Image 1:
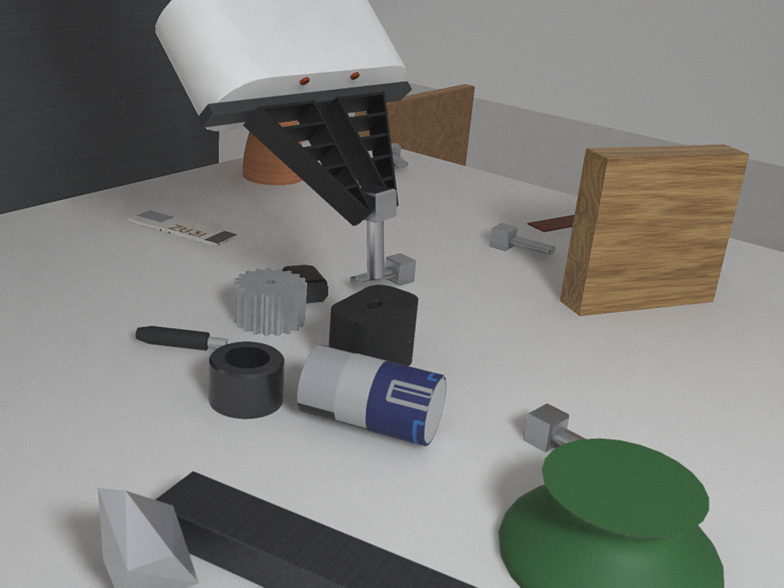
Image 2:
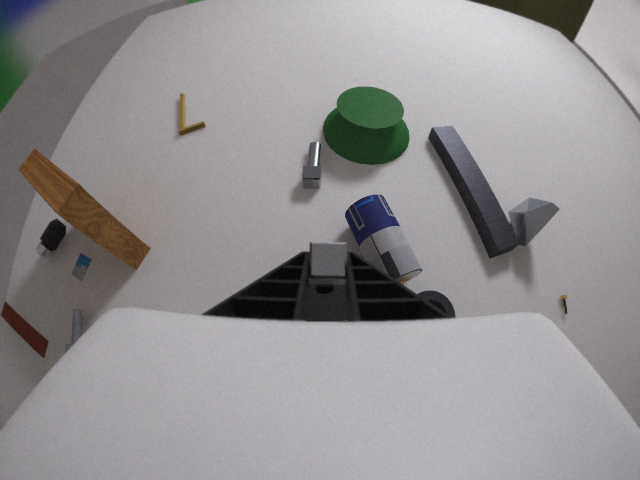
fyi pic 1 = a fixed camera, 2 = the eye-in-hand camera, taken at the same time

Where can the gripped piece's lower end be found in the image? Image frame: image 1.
(375, 277)
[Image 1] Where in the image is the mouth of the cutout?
(374, 304)
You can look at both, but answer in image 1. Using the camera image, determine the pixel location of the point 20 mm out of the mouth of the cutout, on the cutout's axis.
(377, 268)
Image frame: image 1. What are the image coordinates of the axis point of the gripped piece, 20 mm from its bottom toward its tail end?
(375, 239)
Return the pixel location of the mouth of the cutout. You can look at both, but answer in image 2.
(324, 288)
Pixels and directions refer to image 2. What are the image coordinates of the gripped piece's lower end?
(324, 281)
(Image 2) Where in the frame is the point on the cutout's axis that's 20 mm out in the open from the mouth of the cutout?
(324, 278)
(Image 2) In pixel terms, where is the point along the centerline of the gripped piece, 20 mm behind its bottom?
(326, 273)
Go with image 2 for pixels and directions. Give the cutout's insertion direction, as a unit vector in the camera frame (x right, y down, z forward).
[0.01, 0.42, 0.91]
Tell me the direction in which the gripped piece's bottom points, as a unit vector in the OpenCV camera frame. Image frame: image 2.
[-0.01, 0.33, 0.94]
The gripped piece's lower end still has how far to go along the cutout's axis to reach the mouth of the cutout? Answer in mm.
15 mm
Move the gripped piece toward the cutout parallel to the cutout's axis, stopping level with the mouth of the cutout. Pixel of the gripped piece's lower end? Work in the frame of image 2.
(324, 288)
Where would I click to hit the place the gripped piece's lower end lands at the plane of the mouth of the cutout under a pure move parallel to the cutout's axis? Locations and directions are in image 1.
(373, 304)
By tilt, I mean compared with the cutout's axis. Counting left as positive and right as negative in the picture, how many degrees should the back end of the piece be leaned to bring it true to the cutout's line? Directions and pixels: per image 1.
-5.0°
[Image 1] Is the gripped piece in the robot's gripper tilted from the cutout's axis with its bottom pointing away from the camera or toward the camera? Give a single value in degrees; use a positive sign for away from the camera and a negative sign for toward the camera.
-2.6
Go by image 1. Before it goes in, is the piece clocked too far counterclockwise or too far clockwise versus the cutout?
clockwise
